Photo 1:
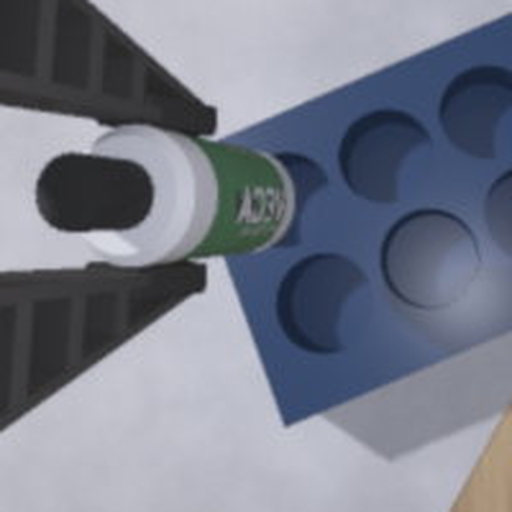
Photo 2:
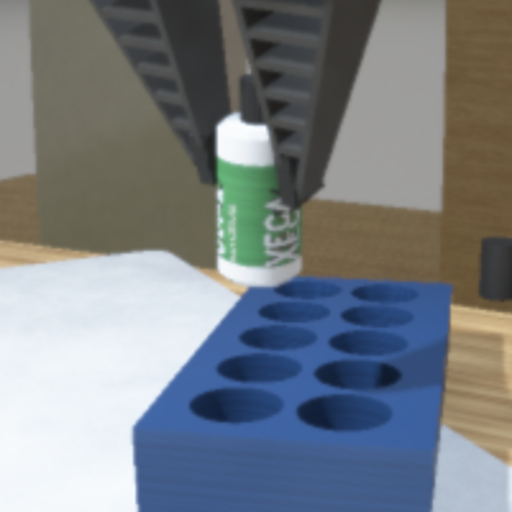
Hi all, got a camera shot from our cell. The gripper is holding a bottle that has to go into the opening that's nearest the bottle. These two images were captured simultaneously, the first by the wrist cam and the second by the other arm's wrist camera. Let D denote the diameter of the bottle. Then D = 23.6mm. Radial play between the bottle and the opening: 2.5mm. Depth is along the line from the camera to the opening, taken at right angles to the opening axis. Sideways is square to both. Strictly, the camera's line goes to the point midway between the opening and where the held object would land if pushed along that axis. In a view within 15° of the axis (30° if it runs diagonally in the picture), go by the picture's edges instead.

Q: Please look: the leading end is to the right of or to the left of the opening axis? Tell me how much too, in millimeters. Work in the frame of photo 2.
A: right, 7 mm
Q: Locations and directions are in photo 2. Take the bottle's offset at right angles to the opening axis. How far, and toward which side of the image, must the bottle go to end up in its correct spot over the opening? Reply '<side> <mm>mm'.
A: left 7mm
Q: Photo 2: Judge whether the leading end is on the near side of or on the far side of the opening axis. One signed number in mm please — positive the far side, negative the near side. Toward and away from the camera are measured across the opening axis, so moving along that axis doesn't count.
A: -1
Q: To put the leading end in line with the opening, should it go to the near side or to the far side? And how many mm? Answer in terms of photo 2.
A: far side, 1 mm
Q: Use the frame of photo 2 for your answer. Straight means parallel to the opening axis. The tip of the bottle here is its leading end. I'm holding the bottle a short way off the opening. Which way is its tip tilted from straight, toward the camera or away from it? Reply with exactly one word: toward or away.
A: away
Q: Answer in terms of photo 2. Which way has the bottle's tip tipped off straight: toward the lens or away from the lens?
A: Away from the lens, by 10°.
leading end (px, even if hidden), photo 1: (250, 201)
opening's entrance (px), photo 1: (284, 199)
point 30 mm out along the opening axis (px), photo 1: (251, 182)
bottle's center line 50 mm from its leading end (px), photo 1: (103, 193)
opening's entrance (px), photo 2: (236, 404)
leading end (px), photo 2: (259, 272)
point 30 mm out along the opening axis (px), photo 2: (234, 309)
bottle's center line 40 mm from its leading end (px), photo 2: (260, 139)
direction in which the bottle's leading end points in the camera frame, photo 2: [-0.01, 0.88, 0.47]
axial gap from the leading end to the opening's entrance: 41 mm
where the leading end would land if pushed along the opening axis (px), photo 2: (260, 404)
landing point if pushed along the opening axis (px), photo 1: (296, 220)
